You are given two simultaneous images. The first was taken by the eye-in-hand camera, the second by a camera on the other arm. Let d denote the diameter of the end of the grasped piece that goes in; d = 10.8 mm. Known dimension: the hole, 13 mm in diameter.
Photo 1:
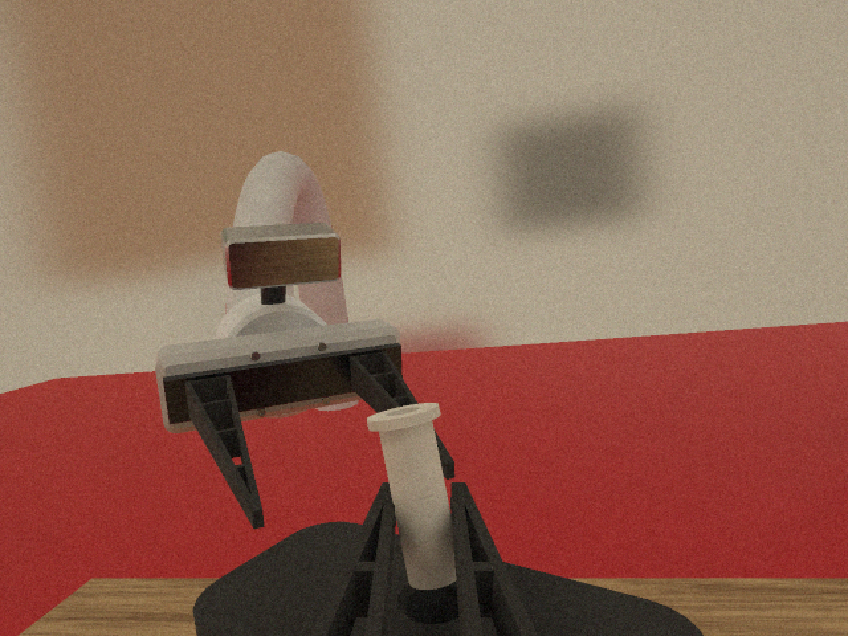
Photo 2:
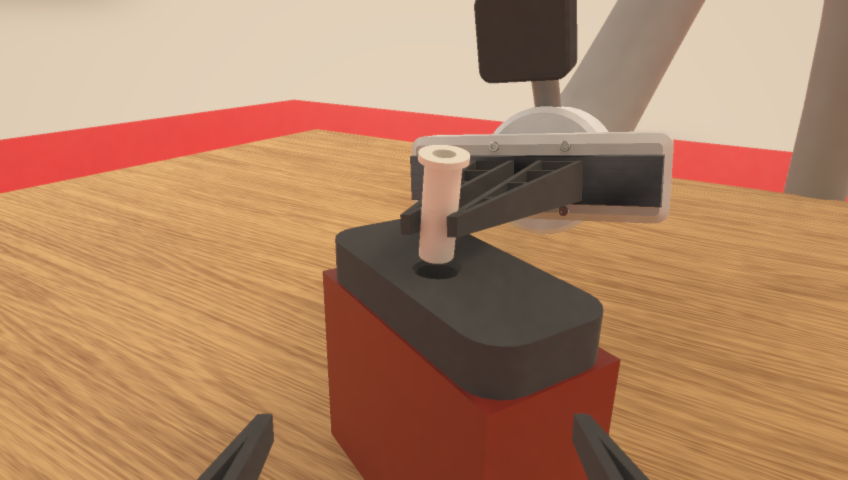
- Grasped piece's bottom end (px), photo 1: (435, 575)
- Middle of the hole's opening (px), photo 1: (435, 597)
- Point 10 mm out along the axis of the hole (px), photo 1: (430, 550)
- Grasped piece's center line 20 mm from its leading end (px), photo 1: (415, 476)
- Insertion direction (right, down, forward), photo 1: [0.10, 0.99, 0.10]
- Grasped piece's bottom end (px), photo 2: (436, 254)
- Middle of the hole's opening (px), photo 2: (437, 268)
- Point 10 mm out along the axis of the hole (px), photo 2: (437, 238)
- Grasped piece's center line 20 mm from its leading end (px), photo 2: (440, 195)
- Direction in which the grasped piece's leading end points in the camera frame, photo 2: [-0.06, 0.87, 0.49]
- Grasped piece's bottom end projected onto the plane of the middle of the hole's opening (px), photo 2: (435, 268)
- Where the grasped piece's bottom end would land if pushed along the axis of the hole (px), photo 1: (437, 597)
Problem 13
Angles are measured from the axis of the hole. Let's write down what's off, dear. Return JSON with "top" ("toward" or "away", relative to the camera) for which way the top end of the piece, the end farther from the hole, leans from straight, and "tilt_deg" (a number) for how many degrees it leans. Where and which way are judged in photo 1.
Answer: {"top": "away", "tilt_deg": 7}
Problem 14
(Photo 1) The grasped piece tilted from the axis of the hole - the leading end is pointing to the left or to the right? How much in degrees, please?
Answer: Right, 5 deg
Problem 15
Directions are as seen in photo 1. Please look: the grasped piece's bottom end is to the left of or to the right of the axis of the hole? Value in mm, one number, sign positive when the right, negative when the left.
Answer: 0
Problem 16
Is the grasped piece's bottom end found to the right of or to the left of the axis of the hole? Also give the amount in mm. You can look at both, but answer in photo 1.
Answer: 0 mm
